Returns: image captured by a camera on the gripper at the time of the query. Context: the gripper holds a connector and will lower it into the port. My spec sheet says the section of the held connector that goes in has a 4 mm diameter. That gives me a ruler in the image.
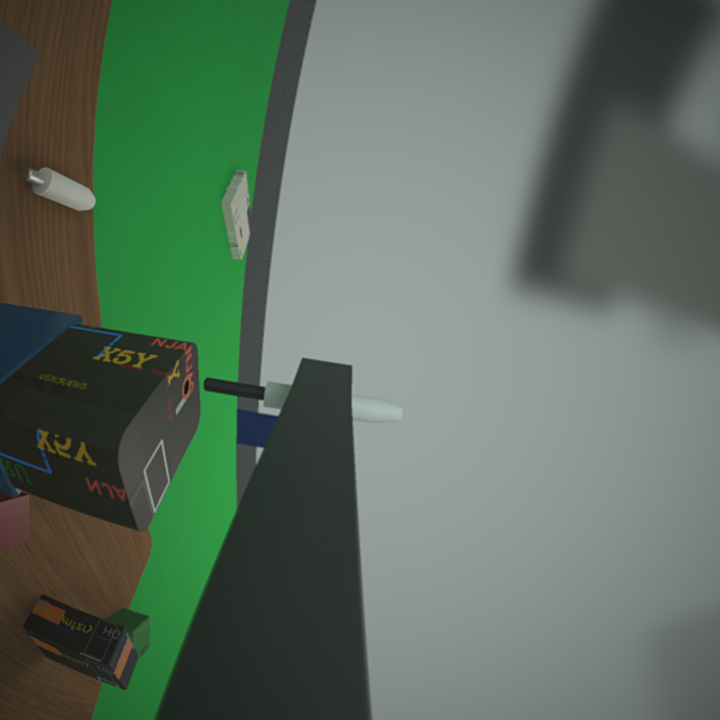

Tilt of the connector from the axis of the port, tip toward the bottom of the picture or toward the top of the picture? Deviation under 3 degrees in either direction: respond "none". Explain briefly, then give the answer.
Tip at [204, 383]
50 mm back along its center line: [378, 410]
If it were straight, that would be at [379, 411]
The difference has a component of 1.0 px toward the top of the picture
At about 3.55 px/mm, that's 1.0 / 3.55 = 0.3 mm
Its back end leans asin(0.3 / 50) = 0° that way
So: none
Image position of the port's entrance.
[186, 387]
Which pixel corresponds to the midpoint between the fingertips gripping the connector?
[322, 393]
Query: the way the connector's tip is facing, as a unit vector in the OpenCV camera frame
[-0.98, -0.15, -0.11]
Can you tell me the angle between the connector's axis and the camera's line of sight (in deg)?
75 degrees
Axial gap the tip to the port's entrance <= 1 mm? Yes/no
no
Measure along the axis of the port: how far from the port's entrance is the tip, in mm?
5.8 mm
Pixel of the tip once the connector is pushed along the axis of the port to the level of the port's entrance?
[186, 380]
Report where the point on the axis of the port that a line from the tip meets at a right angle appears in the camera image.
[205, 390]
